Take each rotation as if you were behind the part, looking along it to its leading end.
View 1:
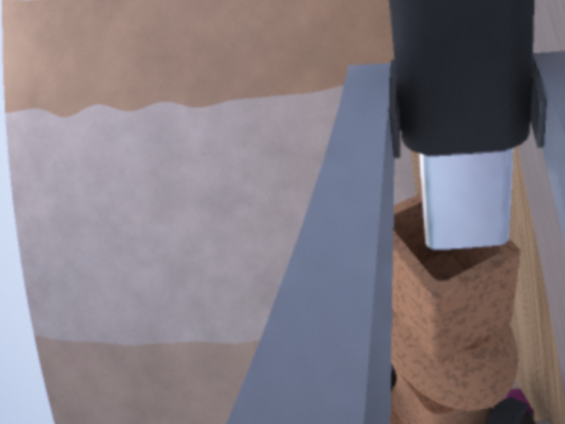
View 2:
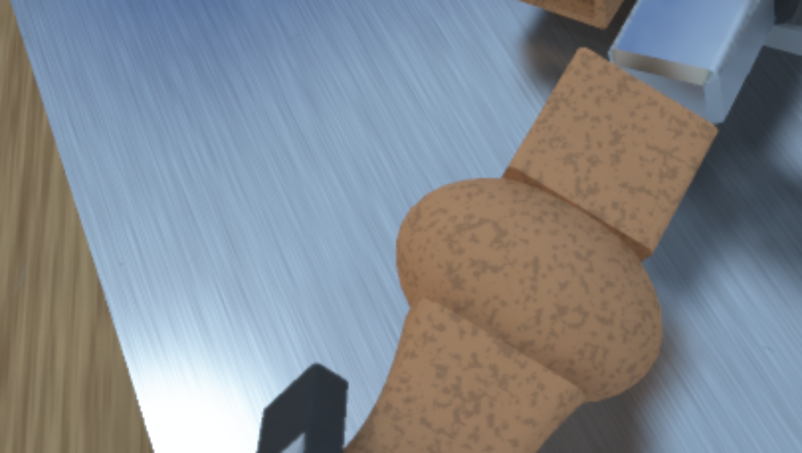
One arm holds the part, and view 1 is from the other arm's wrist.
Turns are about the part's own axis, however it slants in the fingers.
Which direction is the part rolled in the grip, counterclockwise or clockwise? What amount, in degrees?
25° counterclockwise

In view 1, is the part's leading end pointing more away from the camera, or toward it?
Toward

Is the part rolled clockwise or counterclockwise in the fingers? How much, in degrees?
25° counterclockwise
